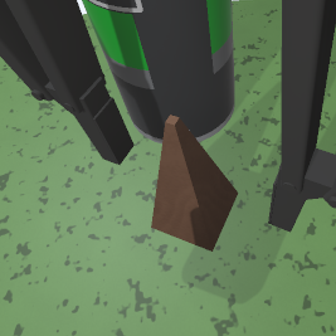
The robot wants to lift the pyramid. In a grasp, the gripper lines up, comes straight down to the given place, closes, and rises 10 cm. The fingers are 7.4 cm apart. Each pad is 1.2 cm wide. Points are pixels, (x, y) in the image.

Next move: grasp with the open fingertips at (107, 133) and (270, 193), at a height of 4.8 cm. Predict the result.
It's held firmly, and lifts cleanly.
